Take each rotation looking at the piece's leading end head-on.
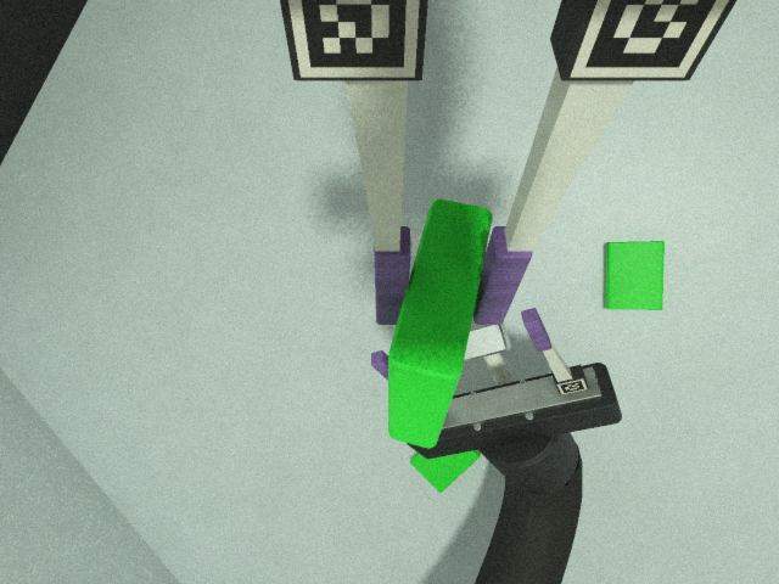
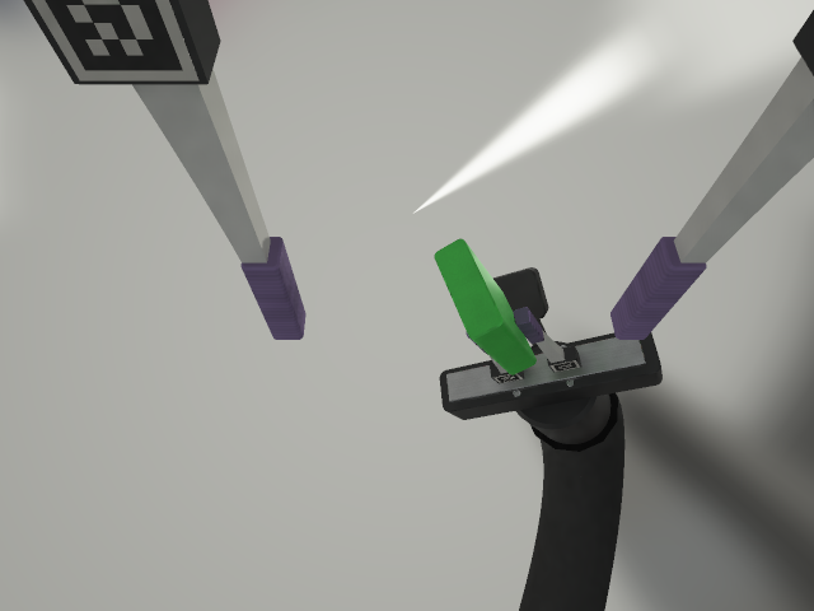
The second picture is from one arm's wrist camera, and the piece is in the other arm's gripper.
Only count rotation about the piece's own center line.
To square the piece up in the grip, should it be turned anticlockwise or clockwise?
Clockwise
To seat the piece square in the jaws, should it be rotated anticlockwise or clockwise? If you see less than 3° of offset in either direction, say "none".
Clockwise
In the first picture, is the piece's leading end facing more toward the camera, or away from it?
Away
